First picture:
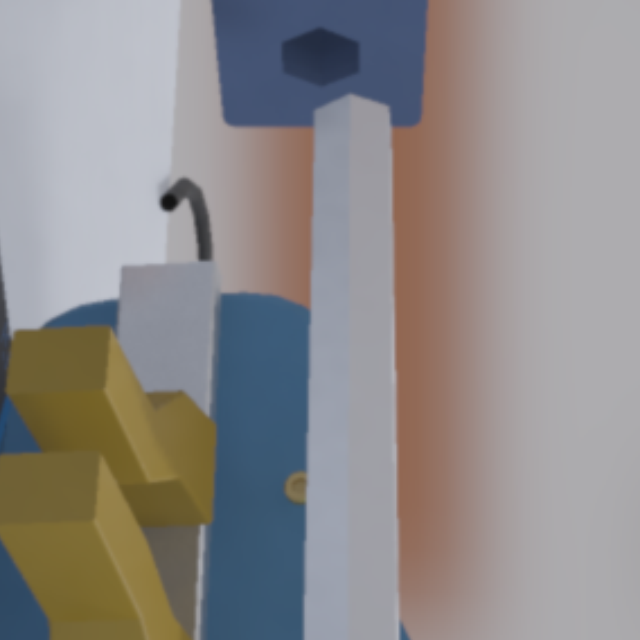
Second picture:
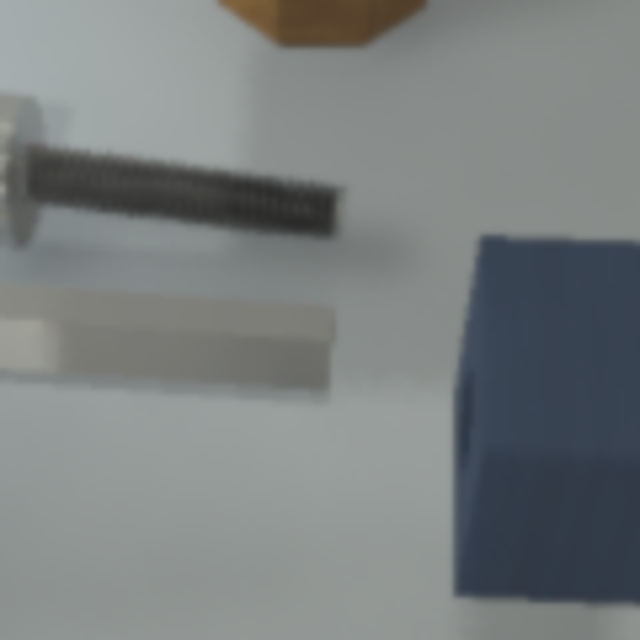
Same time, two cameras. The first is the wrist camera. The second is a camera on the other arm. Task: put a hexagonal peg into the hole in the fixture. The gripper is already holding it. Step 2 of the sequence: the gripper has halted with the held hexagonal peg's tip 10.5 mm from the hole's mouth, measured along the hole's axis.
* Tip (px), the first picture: (353, 122)
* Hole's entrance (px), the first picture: (320, 57)
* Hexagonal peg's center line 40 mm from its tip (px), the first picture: (352, 523)
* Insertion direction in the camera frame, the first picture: [0.00, -0.82, 0.57]
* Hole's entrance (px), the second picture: (466, 421)
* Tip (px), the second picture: (332, 356)
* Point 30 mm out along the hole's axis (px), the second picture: (77, 403)
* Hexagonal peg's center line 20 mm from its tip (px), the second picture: (72, 338)
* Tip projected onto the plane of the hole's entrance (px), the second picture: (470, 362)
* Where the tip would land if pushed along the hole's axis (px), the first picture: (353, 34)
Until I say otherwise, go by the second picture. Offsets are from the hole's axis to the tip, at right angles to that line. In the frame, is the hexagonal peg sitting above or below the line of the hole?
Above
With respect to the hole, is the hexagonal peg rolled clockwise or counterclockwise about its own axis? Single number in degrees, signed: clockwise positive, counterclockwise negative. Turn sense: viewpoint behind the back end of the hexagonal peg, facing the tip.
-4.6
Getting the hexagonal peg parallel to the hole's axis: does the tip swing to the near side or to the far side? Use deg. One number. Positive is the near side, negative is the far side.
-1.5
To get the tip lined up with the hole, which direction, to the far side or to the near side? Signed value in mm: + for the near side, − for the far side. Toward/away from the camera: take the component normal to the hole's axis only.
-0.2
